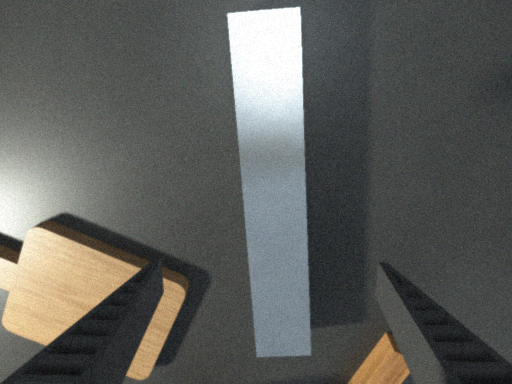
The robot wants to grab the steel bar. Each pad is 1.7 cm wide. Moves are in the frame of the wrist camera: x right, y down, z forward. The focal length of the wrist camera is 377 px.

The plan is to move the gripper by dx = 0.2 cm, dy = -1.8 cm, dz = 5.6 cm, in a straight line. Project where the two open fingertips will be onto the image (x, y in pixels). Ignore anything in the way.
(188, 226) and (350, 227)

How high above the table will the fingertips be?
5.6 cm

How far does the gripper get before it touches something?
All the way

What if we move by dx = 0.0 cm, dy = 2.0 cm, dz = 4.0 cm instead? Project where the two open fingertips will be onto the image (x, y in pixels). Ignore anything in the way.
(180, 296) and (353, 298)

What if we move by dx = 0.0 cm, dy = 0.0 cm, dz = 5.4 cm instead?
(184, 256) and (347, 258)

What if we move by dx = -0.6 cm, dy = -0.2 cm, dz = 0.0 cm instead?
(149, 271) and (363, 274)

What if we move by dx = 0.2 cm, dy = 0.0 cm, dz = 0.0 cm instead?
(167, 276) and (381, 278)

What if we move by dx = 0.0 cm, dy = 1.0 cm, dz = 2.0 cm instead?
(172, 287) and (363, 290)

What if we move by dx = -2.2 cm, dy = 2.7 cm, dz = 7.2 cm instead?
(156, 292) and (306, 294)

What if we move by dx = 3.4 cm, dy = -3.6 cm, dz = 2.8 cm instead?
(238, 196) and (423, 197)
